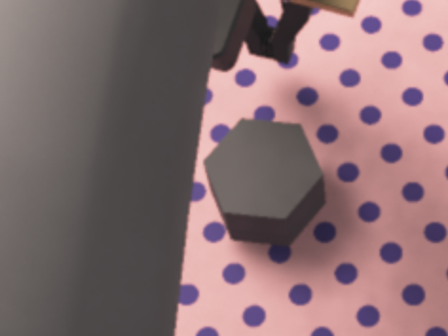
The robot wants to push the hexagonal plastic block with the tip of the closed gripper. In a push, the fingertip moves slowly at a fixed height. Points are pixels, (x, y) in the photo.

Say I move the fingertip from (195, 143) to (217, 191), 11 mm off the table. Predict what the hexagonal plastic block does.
It slides, and turns counterclockwise by about 30° (seen from above).
